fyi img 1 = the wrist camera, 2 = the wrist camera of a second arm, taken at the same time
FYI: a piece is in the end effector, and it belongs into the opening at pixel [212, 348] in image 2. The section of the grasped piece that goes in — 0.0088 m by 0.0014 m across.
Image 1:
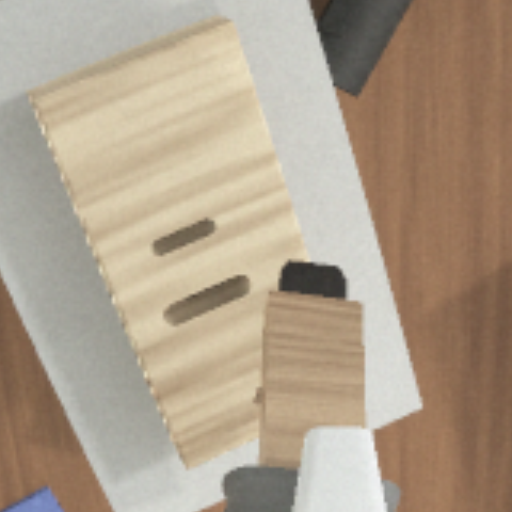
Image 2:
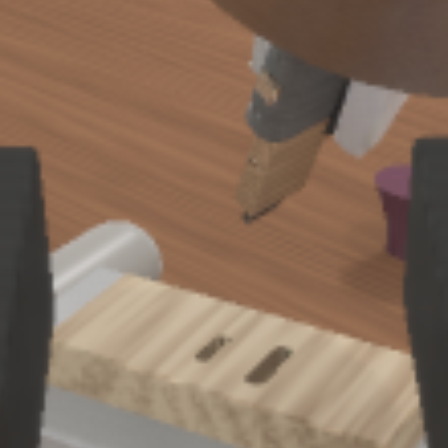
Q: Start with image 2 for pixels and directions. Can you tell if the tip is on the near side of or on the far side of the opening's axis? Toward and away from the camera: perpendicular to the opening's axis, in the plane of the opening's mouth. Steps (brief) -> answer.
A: Image 2: tip at [261, 213], opening at [212, 348]
Image 1: tip at [313, 265], opening at [183, 237]
Let g be the gap along the axis, d the offset away from image 2's camera, and s the offset to the right in image 2
s ≈ 6.9 mm
In image 2 it looks 23.5 mm out along the axis: 0.87 g + 0.5 d - 0.01 s = 23.5
In image 1 it looks 10.5 mm across the axis (right is positive): 0.99 d + 0.11 s = 10.5
Solving: g = 21.4 mm, d = 9.8 mm
Final answer: Far side
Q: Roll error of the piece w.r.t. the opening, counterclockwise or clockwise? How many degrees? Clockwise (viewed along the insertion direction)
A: 23 deg clockwise
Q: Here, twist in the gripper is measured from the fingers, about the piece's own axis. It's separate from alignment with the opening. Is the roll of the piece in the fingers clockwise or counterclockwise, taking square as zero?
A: Clockwise
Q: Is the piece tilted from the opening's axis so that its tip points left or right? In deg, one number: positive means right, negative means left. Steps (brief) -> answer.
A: Tip at [261, 213]
30 mm back along its center line: [298, 116]
If it were straight, that would be at [272, 49]
The difference has a component of 28.3 px right
At about 6.18 px/mm, that's 28.3 / 6.18 = 4.6 mm
Its rear end leans asin(4.6 / 30) = 9° that way, so its tip points left
Final answer: -9
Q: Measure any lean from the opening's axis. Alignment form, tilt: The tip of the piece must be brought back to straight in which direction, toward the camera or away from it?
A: The tip must be brought back 34° toward the camera.
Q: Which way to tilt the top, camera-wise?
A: Away from the camera.
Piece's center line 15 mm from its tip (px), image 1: [312, 357]
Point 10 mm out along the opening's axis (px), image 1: [202, 258]
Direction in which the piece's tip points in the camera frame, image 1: [0.00, -0.88, 0.47]
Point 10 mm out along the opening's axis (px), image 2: [215, 296]
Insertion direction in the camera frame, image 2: [-0.06, 0.94, 0.35]
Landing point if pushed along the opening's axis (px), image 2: [253, 323]
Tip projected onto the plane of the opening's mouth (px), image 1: [262, 218]
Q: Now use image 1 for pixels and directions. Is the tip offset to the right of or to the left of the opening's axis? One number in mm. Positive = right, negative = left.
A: +11.9
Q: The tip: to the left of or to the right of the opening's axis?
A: Right
